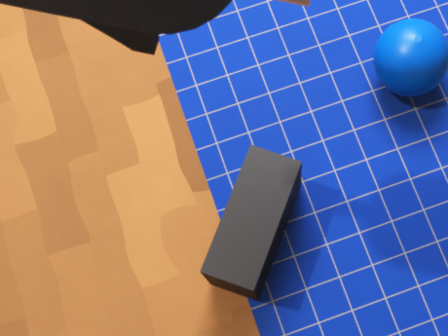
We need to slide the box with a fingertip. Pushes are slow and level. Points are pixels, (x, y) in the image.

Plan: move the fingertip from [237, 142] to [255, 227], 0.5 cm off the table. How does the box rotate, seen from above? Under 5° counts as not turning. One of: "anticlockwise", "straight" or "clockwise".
clockwise
